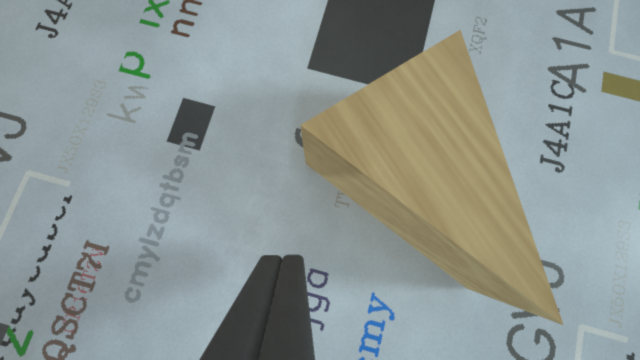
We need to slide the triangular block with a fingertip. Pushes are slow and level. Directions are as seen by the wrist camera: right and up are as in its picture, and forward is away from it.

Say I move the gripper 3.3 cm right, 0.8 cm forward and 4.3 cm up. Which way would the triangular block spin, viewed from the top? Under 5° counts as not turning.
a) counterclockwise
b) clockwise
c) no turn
b

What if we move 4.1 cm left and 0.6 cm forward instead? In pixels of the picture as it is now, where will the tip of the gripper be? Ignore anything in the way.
(164, 264)
